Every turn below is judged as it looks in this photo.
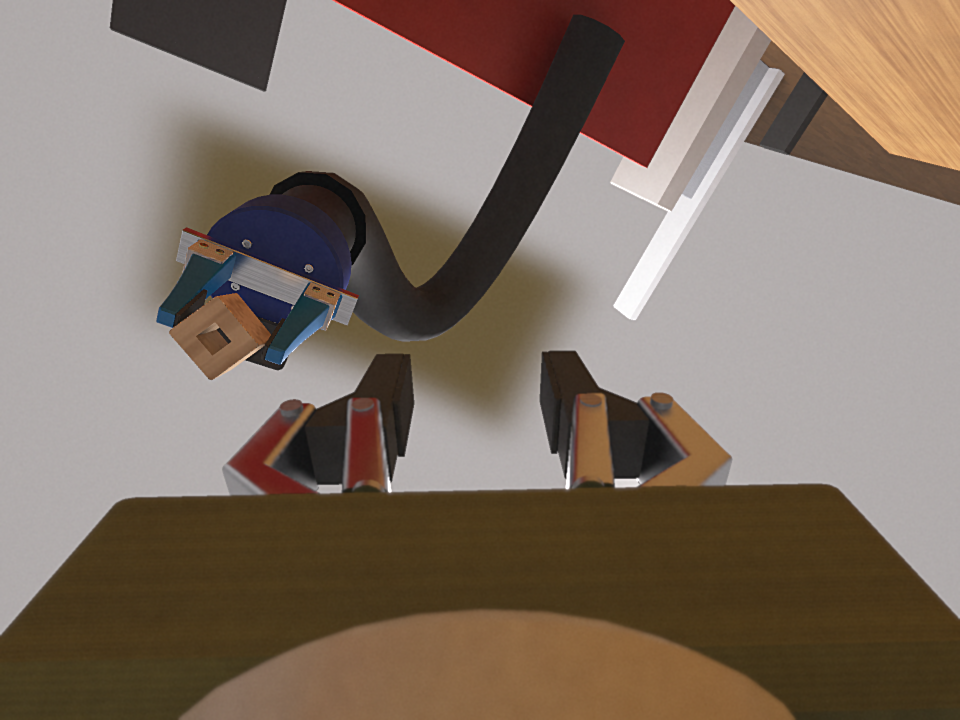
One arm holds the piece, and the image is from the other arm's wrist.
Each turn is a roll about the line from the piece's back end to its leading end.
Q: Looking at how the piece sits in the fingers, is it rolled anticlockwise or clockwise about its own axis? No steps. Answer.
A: Clockwise
